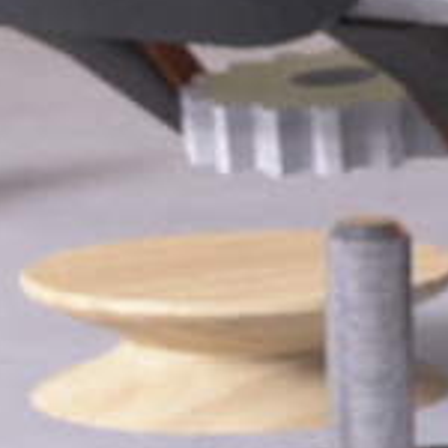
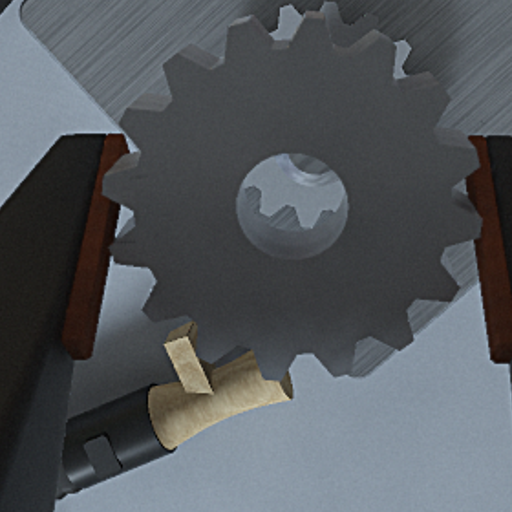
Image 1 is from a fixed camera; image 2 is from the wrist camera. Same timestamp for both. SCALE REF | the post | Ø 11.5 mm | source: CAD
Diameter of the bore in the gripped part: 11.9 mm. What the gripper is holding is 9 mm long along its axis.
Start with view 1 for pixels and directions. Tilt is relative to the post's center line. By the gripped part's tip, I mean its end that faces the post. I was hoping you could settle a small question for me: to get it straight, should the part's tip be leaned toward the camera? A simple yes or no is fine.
Yes
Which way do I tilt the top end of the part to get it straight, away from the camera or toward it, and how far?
Away from the camera, 5 degrees
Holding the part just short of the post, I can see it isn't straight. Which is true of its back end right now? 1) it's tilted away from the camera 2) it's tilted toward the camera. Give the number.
2
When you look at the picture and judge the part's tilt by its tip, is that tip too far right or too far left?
The tip is too far right.
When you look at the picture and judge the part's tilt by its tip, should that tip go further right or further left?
The tip should go further left.
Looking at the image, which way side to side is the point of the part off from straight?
Right
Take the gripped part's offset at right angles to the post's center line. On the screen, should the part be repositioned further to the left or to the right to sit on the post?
It should be repositioned further to the right.
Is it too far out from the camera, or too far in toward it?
Too far in toward the camera, 0.6 mm.
